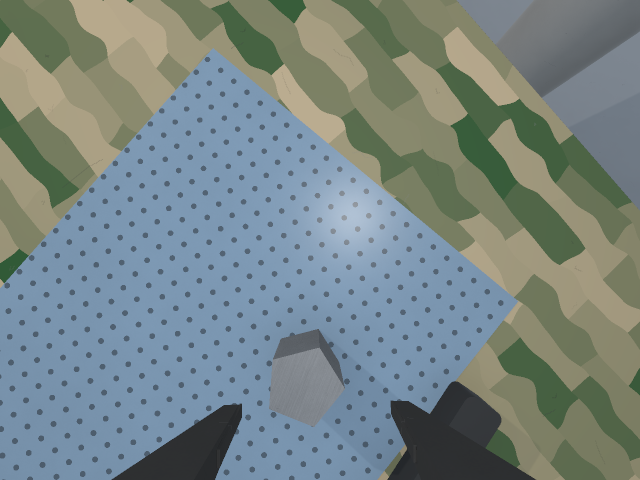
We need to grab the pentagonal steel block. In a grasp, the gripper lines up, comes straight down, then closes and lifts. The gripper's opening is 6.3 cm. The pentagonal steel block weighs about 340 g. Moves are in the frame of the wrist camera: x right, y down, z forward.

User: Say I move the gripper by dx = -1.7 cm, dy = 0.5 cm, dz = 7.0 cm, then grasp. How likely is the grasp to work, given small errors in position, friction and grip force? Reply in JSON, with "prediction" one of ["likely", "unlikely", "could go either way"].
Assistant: {"prediction": "could go either way"}

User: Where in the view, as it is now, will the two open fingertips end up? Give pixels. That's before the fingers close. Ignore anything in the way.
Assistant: [244, 356] and [339, 354]

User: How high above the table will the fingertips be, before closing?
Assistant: -0.1 cm
